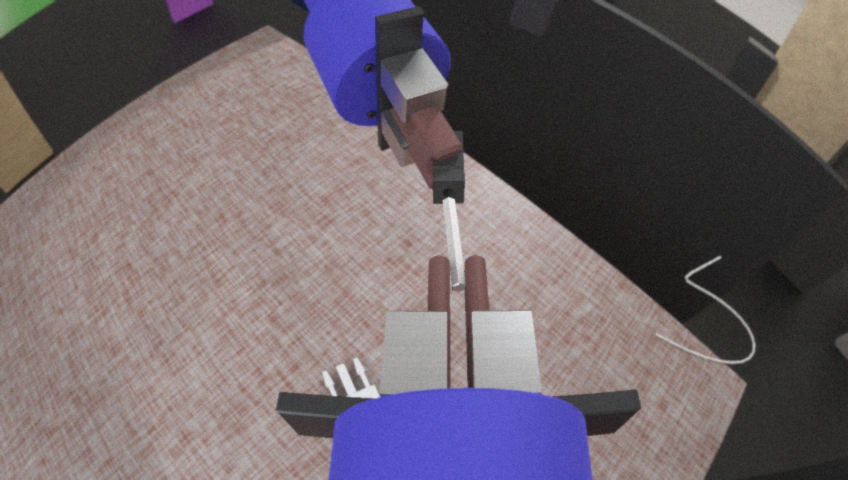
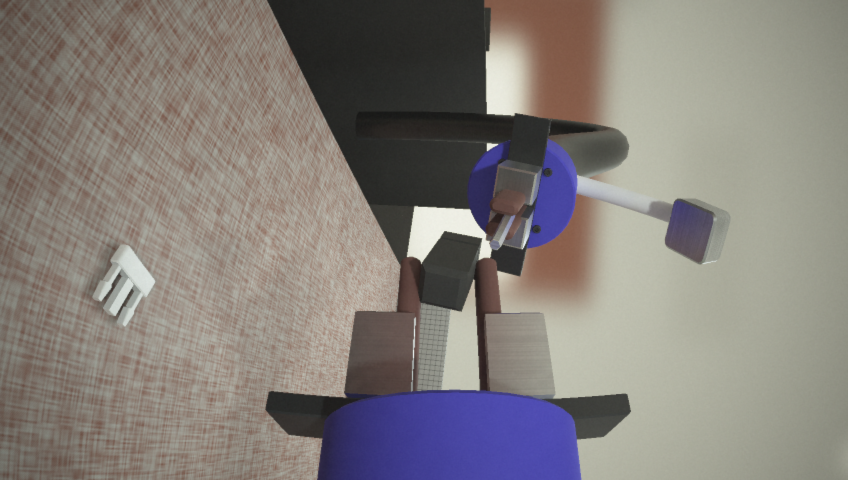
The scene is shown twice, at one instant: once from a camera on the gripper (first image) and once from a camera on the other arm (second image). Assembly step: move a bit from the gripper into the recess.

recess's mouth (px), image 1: (448, 192)
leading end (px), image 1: (448, 201)
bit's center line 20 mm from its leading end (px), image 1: (453, 242)
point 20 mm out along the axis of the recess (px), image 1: (449, 231)
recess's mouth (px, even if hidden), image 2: (460, 251)
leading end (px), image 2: (494, 244)
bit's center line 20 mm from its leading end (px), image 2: (503, 227)
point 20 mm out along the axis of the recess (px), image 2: (469, 234)
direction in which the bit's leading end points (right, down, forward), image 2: [-0.34, 0.37, -0.87]
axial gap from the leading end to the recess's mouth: 14.9 mm
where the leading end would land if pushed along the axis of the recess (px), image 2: (490, 258)
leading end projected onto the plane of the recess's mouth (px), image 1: (448, 173)
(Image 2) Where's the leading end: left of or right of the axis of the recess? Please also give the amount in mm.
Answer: 11.0 mm right
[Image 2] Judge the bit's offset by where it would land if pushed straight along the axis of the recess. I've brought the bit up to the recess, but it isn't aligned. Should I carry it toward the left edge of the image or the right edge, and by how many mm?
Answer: The left edge, 11.0 mm
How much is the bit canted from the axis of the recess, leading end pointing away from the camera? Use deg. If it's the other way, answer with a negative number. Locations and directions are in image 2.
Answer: 5
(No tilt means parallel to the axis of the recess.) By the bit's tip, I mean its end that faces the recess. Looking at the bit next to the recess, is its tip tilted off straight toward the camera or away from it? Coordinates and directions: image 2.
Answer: Its tip is tilted off away from the camera.
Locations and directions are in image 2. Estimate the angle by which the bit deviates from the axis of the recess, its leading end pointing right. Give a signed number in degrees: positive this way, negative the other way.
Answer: -4
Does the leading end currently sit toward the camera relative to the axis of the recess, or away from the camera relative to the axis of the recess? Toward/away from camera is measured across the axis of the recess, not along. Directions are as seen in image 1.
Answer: toward
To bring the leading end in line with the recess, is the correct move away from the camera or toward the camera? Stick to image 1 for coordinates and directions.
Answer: away
